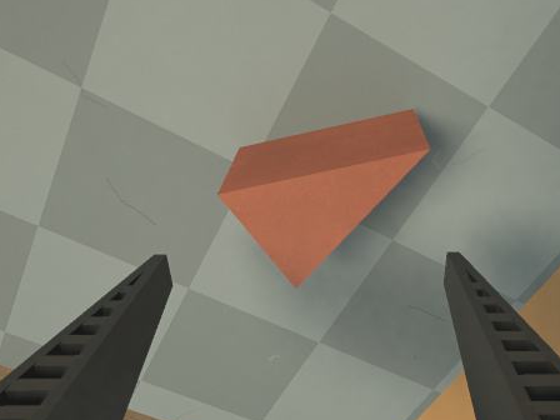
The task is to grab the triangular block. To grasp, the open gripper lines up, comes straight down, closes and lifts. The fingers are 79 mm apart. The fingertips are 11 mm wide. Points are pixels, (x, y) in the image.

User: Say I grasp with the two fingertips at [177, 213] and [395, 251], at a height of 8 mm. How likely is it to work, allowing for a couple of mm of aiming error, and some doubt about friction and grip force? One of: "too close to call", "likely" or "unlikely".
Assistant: too close to call
